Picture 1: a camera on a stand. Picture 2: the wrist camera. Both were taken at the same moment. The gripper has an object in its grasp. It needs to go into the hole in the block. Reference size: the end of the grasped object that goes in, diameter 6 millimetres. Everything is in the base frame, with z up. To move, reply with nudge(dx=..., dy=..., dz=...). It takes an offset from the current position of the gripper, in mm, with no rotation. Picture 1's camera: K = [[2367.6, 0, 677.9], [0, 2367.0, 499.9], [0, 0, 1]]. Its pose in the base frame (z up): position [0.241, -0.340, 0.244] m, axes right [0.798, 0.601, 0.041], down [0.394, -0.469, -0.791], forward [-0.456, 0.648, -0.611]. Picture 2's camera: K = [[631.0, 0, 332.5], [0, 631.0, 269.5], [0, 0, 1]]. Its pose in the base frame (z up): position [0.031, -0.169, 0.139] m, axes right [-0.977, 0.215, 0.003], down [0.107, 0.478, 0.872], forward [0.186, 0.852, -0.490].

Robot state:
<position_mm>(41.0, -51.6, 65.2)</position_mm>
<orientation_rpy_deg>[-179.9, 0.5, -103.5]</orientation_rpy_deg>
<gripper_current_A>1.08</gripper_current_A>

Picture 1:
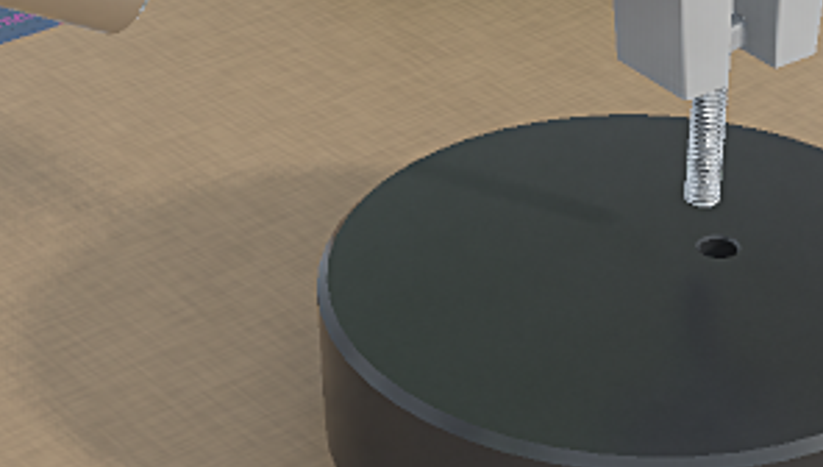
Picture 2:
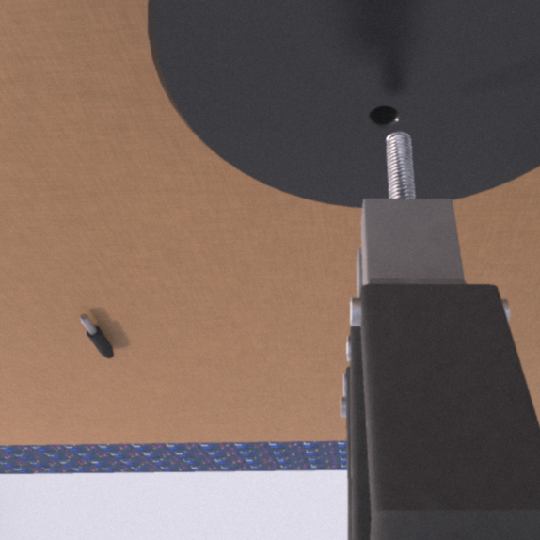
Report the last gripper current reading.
1.08 A
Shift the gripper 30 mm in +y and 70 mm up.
nudge(dx=0.0, dy=30.0, dz=70.0)
